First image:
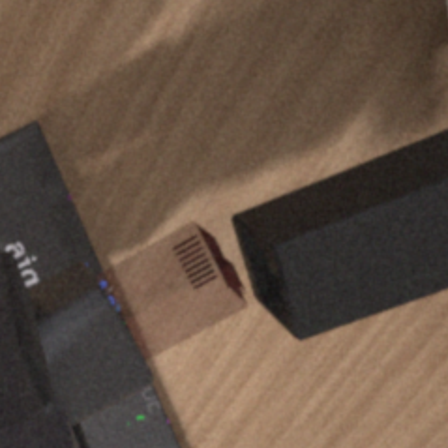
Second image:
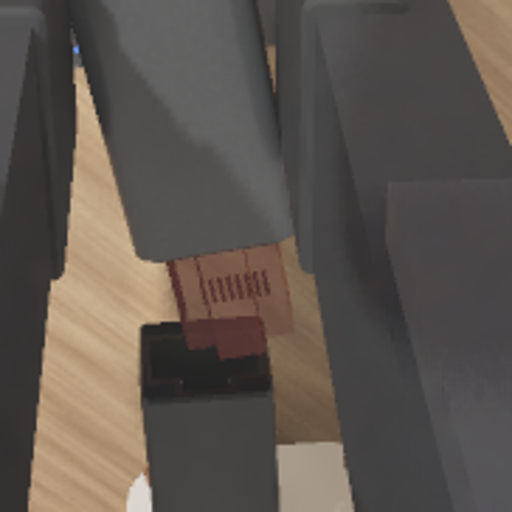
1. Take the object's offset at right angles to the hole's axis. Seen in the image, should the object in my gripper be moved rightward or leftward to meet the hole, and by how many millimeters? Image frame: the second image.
Leftward, 4.2 mm
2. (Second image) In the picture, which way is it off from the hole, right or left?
right
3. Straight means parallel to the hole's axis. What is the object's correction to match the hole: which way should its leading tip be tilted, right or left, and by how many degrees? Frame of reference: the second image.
Left, 7 degrees
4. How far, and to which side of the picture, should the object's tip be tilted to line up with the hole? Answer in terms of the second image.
7° to the left
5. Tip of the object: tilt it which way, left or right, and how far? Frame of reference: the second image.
7° to the left
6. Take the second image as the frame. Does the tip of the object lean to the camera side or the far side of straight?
It leans to the far side, by 4°.
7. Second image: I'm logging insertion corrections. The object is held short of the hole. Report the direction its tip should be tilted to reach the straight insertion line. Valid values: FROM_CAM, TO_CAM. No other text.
TO_CAM
